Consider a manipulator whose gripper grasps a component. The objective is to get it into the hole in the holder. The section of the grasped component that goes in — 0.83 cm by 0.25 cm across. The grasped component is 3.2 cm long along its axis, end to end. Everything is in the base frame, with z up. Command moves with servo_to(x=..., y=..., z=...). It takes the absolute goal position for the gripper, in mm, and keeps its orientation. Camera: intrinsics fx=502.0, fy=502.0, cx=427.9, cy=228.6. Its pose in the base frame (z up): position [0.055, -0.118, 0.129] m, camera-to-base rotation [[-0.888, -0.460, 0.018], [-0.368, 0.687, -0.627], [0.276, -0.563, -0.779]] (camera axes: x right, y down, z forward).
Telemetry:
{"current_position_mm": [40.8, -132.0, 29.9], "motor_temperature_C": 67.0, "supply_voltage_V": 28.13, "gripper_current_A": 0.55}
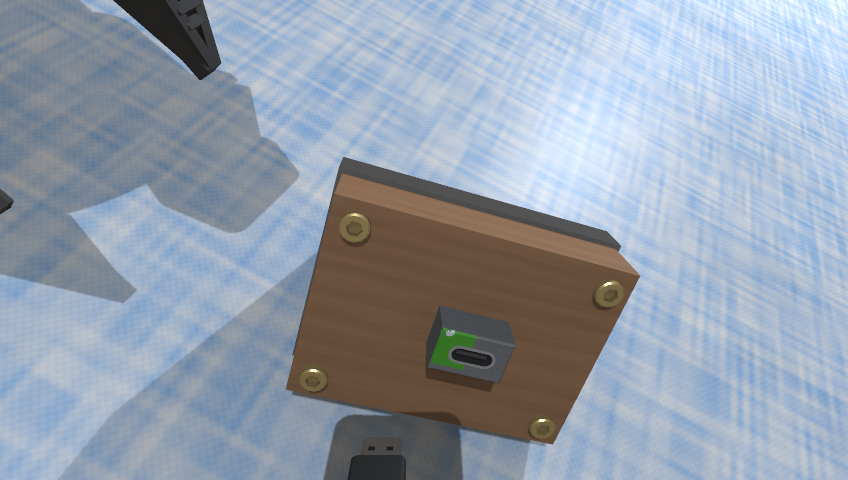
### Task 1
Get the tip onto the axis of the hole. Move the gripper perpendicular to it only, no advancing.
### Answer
servo_to(x=31.0, y=-146.1, z=47.9)
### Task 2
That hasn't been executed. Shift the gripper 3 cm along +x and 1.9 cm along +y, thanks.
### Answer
servo_to(x=70.8, y=-113.0, z=29.9)
